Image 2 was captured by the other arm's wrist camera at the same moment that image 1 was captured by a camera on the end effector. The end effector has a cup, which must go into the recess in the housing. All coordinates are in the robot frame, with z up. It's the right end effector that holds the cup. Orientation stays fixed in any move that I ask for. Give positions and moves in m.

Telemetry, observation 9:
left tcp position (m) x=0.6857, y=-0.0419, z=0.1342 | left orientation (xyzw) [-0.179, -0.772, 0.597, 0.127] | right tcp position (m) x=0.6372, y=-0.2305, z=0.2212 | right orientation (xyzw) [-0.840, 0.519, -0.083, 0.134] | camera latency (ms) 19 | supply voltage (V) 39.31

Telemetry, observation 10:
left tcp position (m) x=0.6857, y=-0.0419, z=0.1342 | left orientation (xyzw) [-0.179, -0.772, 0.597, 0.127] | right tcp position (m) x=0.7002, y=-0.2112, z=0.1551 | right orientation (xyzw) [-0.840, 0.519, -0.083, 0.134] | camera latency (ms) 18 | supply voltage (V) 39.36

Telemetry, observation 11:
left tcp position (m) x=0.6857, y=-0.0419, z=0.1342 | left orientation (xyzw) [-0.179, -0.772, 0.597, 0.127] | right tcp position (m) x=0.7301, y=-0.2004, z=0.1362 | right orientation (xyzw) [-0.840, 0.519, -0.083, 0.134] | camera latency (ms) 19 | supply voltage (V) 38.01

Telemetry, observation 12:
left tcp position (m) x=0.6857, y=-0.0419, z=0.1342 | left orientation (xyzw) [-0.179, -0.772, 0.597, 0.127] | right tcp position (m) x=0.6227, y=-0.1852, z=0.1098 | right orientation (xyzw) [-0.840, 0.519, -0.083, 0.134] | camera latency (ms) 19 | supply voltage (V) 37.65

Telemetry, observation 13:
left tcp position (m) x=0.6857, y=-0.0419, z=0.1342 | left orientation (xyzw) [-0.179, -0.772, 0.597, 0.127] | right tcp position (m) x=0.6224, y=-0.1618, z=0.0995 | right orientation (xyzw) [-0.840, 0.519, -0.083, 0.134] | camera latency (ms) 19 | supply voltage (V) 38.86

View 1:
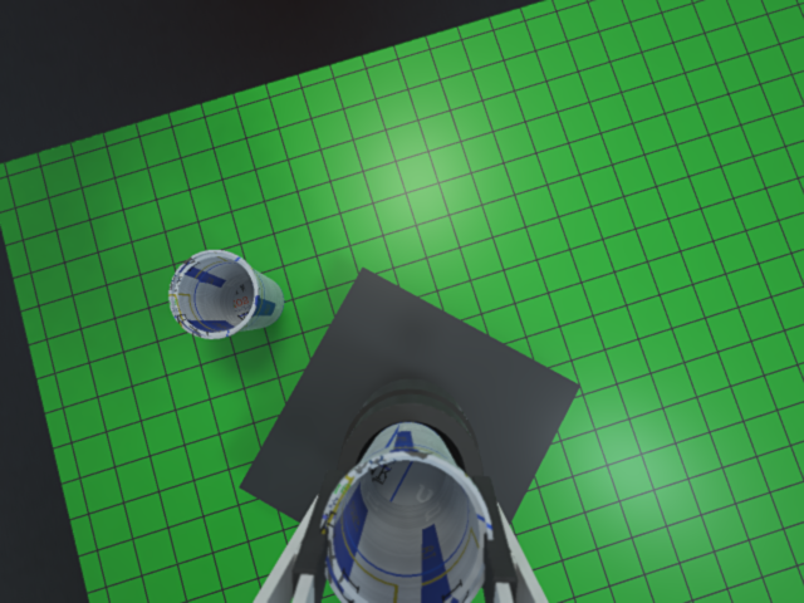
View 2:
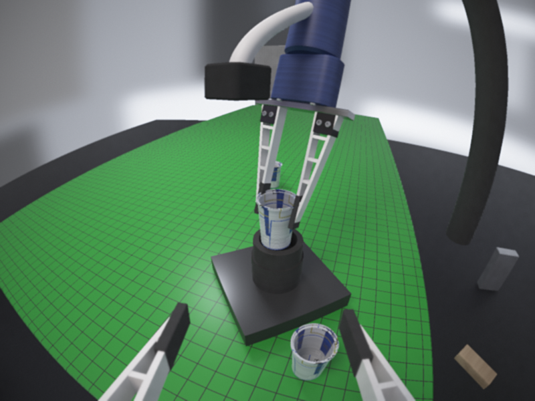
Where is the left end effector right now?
x=0.6857, y=-0.0419, z=0.1342
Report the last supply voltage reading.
38.86 V
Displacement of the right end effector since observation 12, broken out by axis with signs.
x=-0.0003, y=0.0234, z=-0.0103
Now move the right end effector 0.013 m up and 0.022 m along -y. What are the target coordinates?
x=0.6224, y=-0.1838, z=0.1125
